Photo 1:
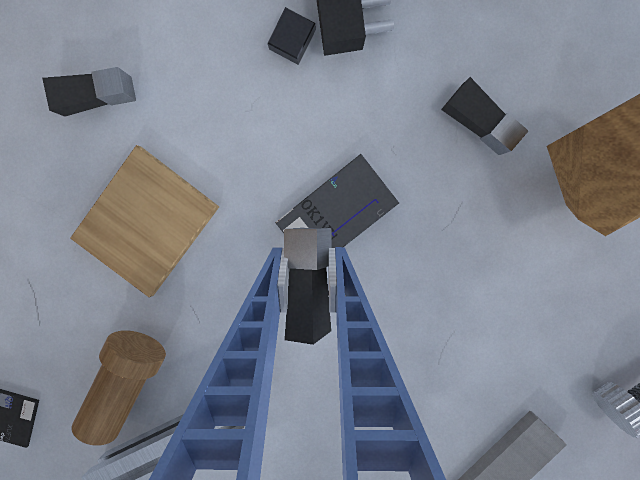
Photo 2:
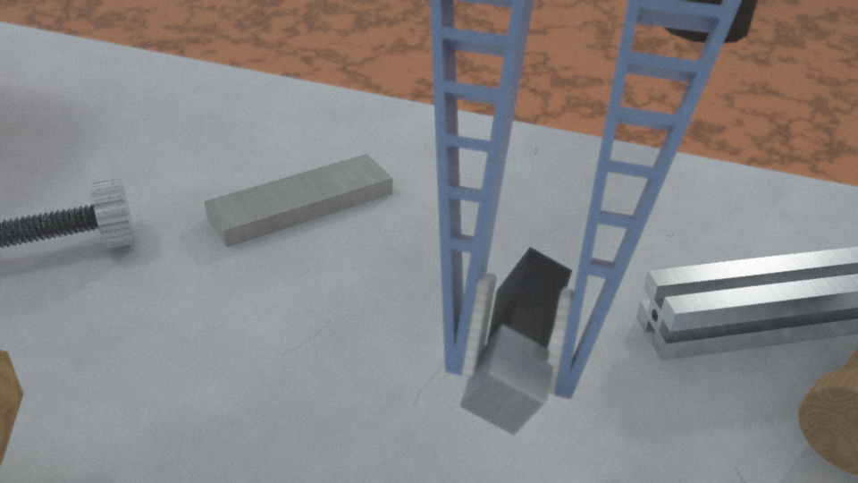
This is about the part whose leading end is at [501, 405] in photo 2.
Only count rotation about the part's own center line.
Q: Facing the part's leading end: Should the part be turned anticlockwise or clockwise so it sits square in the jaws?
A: anticlockwise

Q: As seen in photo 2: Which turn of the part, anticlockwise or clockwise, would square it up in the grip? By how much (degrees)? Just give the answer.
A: anticlockwise, 23.6°

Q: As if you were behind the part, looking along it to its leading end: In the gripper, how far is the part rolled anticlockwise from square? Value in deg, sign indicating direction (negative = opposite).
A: 23.6
